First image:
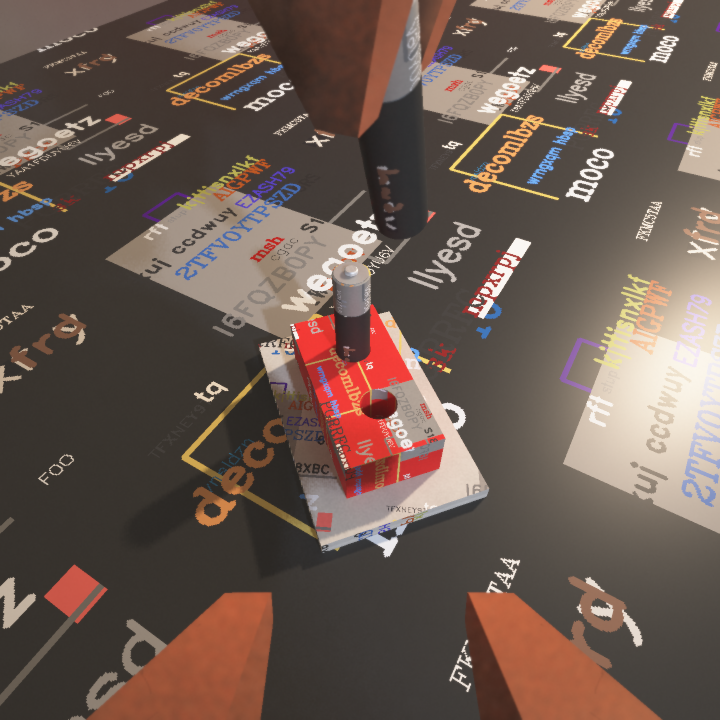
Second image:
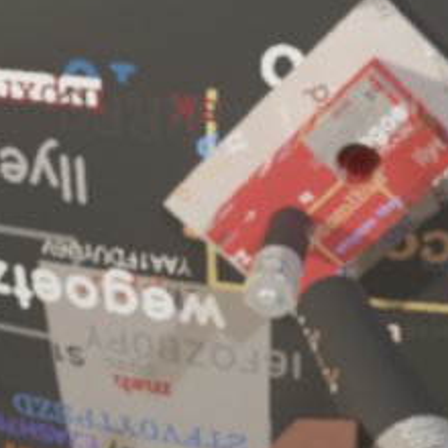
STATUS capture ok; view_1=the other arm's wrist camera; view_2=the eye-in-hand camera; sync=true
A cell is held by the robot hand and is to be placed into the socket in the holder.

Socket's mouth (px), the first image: (378, 403)
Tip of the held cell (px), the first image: (401, 218)
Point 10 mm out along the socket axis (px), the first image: (379, 381)
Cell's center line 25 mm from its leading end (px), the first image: (389, 117)
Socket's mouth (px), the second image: (358, 165)
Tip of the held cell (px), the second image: (330, 304)
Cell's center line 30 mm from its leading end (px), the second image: (404, 437)
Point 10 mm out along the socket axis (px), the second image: (355, 183)
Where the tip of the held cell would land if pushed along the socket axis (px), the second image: (357, 149)
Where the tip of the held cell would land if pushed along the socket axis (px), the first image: (390, 407)
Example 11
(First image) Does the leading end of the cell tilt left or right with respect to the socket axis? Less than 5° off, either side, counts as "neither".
Right
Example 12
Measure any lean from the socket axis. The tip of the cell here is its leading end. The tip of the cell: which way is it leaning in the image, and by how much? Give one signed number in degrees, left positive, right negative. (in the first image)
-6.8°
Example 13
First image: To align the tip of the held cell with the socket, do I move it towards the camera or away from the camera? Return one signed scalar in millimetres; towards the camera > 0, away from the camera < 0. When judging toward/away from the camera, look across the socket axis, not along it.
-1
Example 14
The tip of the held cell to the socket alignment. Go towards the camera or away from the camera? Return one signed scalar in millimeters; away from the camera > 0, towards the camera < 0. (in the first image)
1
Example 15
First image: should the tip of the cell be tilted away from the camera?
no
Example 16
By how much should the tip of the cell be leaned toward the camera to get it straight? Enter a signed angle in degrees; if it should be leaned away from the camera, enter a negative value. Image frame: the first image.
20.0°
